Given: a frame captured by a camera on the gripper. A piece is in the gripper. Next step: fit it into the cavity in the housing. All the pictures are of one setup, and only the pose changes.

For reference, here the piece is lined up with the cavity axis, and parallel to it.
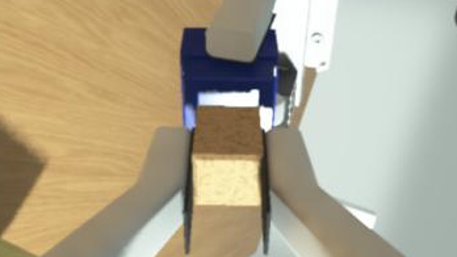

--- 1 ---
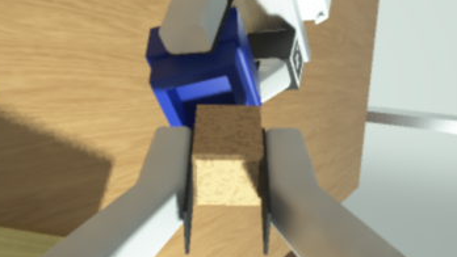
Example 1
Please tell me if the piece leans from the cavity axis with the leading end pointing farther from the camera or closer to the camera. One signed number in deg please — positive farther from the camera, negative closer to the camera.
5.3
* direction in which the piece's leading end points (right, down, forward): [0.00, -0.59, 0.81]

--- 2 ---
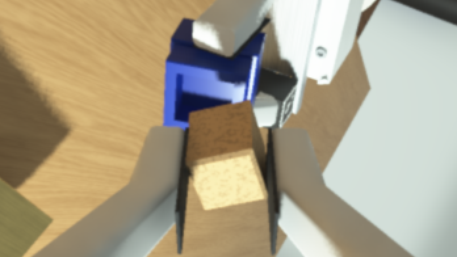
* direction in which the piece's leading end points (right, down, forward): [0.00, -0.59, 0.81]

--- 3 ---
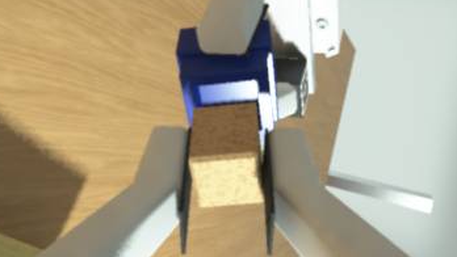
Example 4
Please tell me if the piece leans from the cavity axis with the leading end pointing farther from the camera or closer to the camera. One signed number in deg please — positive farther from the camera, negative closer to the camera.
0.1
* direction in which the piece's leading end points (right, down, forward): [0.00, -0.58, 0.81]
